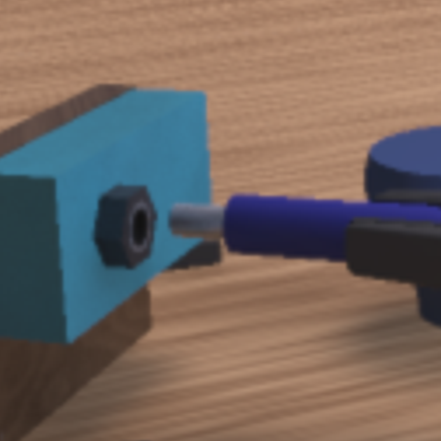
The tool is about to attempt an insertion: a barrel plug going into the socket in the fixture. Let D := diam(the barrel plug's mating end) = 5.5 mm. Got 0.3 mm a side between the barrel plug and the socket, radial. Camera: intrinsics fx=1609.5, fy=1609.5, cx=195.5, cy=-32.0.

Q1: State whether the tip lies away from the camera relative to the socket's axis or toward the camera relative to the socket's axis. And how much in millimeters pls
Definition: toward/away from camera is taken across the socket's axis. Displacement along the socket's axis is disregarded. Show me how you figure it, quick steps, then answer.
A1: Tip at (172, 219), socket at (139, 227)
Gap along the axis ≈ 0.2 mm
Pushed straight in, it lands at (171, 219)
Its miss has a component of 31.0 px away from the camera
Scale that way ≈ 2.61 px/mm
Offset = 31.0 / 2.61 = 11.9 mm
Answer: away, 11.9 mm
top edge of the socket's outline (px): (141, 207)
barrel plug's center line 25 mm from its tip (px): (315, 229)
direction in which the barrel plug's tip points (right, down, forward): [-0.92, 0.00, 0.40]
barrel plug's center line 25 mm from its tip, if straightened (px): (315, 229)
